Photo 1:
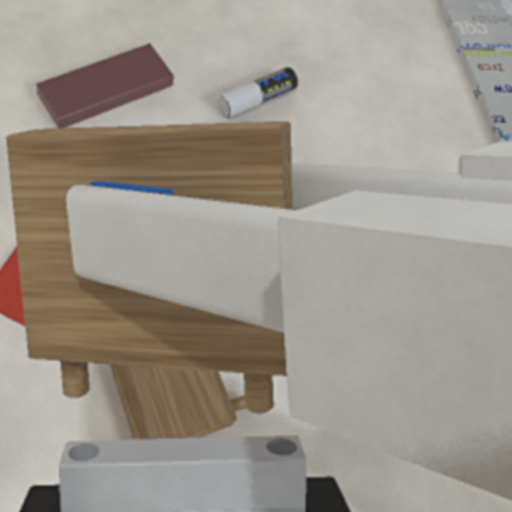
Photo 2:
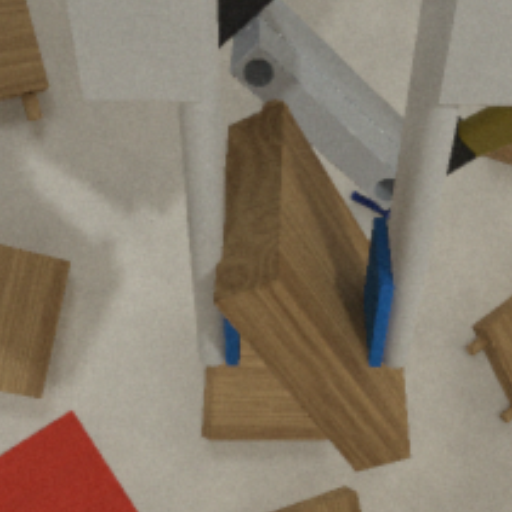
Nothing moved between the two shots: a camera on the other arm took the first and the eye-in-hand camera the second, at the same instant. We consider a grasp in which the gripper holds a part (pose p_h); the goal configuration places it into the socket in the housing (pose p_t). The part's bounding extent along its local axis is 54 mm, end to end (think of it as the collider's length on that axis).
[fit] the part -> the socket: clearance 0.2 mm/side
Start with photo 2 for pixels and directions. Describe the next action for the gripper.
Tilt the part's tail end 3 degrees closer to the camera, pivoting on its leading end. Roll it 18 degrees counterclockwise, as seen from its tail end. Move the part 1 mm right and 6 mm closer to the camera. Then guide it straight in.

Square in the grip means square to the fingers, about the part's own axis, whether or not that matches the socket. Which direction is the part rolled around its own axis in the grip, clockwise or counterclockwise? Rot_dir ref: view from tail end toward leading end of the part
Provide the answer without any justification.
counterclockwise
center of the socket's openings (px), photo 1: (183, 449)
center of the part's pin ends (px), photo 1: (164, 400)
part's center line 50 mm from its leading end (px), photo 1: (147, 146)
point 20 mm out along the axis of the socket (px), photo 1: (181, 351)
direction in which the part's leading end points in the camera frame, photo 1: [0.06, 0.98, 0.16]
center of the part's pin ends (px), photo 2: (320, 181)
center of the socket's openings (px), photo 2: (326, 134)
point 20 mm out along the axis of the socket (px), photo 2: (327, 194)
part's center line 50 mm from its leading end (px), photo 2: (321, 373)
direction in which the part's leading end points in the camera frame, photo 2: [0.03, -0.80, 0.60]
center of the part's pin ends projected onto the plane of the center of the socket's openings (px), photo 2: (320, 160)
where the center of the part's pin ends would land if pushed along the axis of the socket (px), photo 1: (165, 434)

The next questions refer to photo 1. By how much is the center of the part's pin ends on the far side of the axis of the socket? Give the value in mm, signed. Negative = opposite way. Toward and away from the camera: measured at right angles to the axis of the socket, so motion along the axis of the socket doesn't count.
+5
